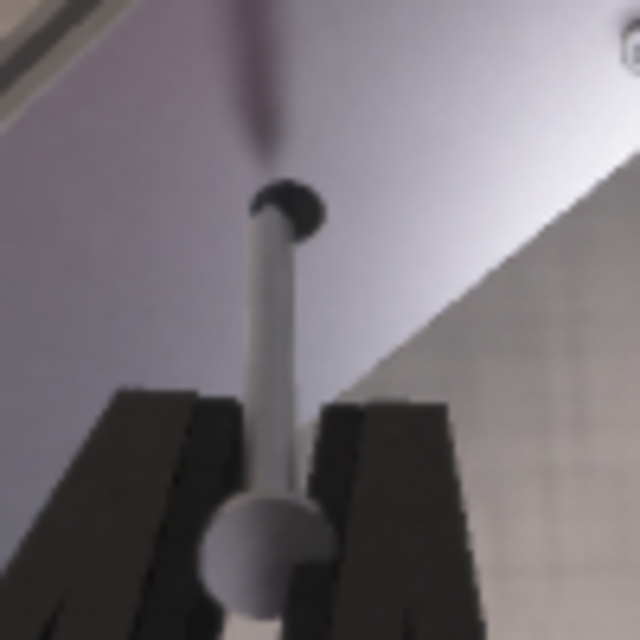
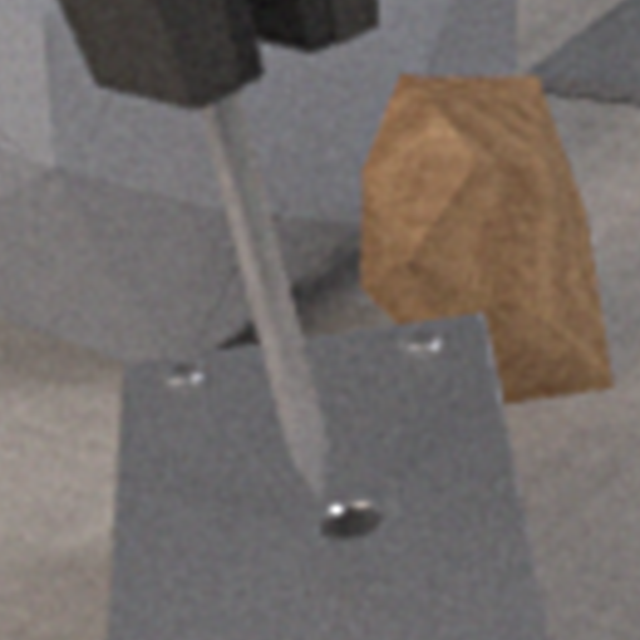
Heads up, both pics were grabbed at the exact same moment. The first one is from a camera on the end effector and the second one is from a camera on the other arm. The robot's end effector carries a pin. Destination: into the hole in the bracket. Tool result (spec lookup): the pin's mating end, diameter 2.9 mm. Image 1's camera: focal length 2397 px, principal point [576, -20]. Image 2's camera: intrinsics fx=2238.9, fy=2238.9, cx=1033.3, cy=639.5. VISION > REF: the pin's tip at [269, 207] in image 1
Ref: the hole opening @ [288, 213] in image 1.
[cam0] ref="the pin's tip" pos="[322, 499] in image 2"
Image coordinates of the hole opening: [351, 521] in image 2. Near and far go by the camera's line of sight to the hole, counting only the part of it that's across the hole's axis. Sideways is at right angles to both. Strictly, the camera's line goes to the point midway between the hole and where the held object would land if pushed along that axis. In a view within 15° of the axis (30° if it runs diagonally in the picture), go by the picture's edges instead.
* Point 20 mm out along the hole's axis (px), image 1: [248, 386]
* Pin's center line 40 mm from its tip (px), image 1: [269, 487]
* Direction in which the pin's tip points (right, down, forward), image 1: [-0.12, -0.26, 0.96]
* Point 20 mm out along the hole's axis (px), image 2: [298, 284]
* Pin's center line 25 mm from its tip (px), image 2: [237, 172]
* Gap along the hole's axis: 2.0 mm
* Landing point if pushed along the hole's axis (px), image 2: [327, 521]
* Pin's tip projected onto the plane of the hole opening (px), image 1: [273, 192]
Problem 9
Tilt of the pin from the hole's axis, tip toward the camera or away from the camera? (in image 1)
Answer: Away
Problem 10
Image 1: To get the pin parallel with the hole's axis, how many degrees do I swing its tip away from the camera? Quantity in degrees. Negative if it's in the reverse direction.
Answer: -12
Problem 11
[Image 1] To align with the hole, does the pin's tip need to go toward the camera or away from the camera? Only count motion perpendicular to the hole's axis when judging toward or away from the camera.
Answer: Away
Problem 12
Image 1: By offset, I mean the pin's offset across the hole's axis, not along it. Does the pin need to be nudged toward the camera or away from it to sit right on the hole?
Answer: Away from it
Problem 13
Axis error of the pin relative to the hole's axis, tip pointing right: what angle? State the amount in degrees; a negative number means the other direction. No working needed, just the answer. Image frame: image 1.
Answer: -5
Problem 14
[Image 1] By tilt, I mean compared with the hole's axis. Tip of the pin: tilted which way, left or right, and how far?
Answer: 5° to the left
